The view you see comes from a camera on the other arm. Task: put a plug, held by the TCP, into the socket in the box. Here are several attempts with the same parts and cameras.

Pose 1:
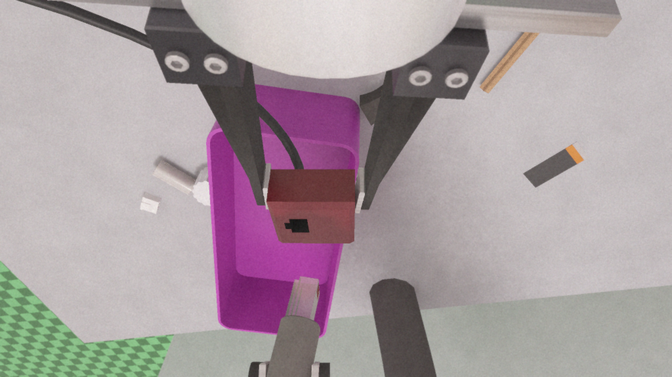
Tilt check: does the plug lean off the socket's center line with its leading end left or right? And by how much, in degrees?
right, 9°
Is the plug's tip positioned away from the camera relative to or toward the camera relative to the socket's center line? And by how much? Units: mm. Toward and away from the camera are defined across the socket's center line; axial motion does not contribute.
toward, 0.6 mm
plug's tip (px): (310, 284)

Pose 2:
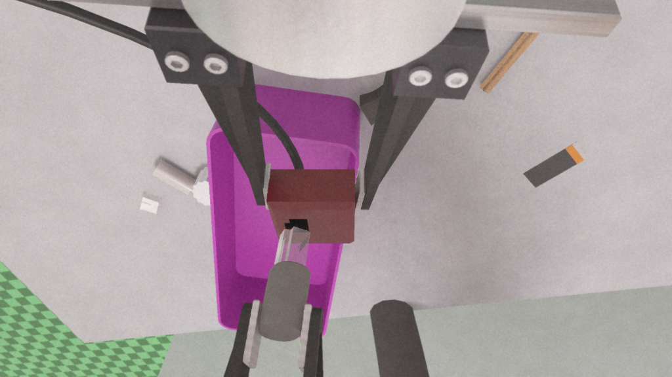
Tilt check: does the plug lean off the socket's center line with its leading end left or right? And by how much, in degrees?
right, 5°
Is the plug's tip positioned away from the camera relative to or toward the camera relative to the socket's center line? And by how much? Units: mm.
toward, 5.1 mm
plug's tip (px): (296, 236)

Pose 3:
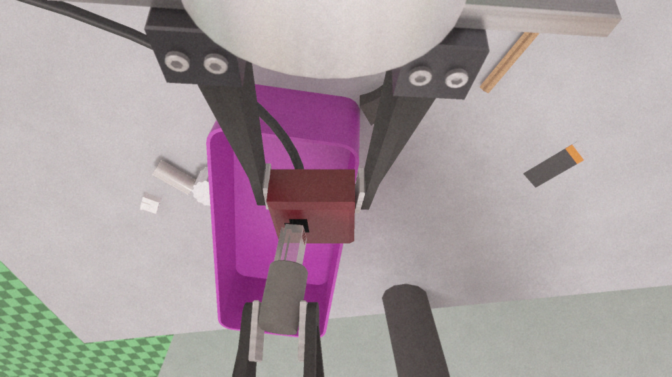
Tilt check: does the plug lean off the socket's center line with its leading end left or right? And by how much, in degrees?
right, 6°
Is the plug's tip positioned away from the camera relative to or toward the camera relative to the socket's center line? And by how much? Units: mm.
toward, 2.4 mm
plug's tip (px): (296, 231)
